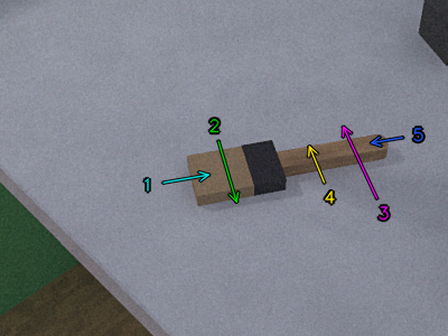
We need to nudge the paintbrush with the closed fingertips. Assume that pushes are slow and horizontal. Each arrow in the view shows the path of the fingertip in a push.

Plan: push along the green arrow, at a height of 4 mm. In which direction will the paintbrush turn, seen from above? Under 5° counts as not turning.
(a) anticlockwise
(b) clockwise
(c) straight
a
